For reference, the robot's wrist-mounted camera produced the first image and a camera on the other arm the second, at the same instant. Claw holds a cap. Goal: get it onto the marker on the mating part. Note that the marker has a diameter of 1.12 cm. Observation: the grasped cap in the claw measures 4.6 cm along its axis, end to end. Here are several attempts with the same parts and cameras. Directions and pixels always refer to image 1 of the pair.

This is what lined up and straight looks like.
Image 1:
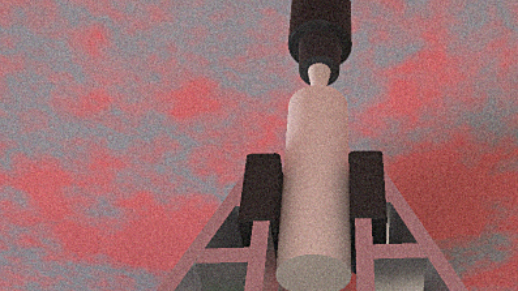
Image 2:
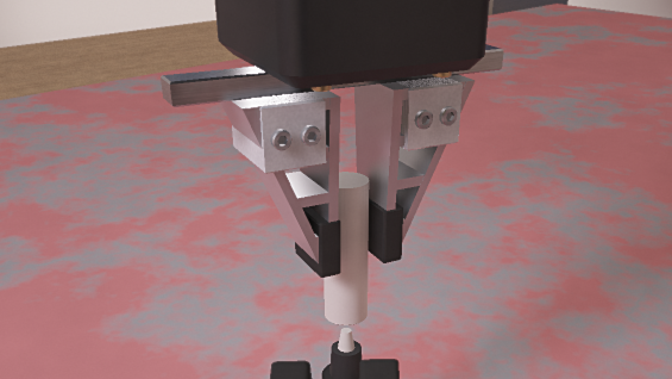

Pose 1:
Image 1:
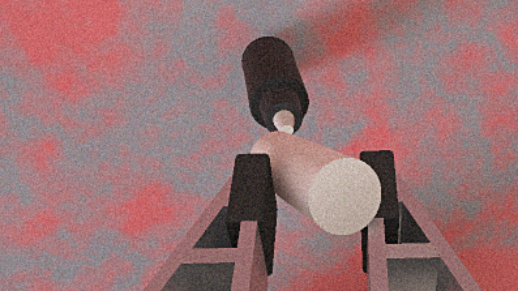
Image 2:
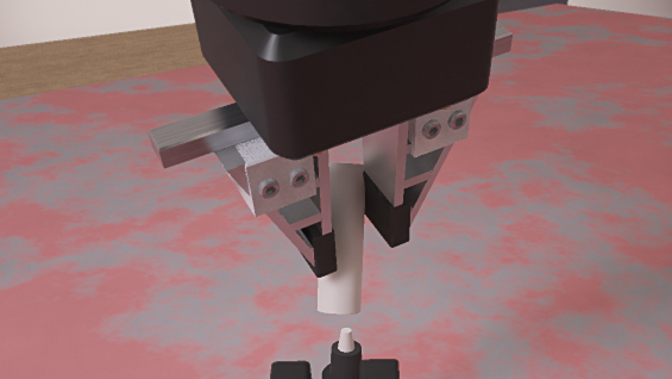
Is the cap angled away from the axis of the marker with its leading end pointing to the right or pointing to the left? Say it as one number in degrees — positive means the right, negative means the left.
-14

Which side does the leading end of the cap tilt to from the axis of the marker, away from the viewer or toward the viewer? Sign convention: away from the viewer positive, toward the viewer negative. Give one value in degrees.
17

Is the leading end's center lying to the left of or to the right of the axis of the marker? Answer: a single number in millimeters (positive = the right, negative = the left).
-4.0

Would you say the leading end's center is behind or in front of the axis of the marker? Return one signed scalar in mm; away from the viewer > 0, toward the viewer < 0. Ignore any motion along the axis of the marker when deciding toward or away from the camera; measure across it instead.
2.0
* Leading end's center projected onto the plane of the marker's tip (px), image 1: [273, 141]
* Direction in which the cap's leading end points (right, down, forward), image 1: [-0.37, -0.08, 0.93]

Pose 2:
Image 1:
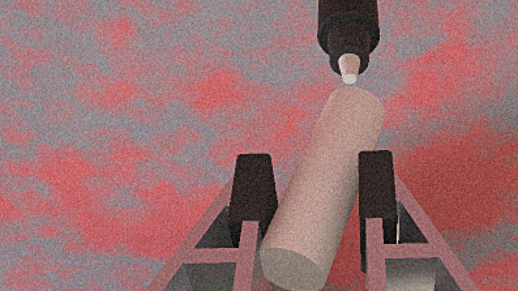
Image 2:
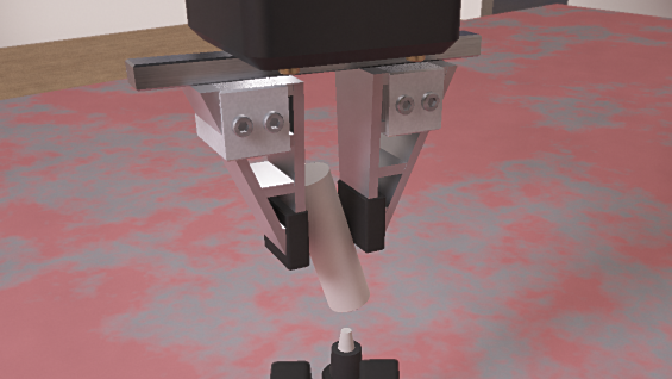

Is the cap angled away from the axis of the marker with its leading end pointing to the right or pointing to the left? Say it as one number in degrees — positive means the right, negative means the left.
17

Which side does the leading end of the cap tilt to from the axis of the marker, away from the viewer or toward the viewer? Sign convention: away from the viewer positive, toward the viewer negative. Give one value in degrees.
1

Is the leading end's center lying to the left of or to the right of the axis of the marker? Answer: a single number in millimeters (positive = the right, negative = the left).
1.4

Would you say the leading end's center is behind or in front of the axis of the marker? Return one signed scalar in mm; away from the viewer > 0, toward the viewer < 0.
-0.4
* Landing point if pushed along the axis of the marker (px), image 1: [355, 77]
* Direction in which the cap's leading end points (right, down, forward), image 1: [0.28, -0.66, 0.70]
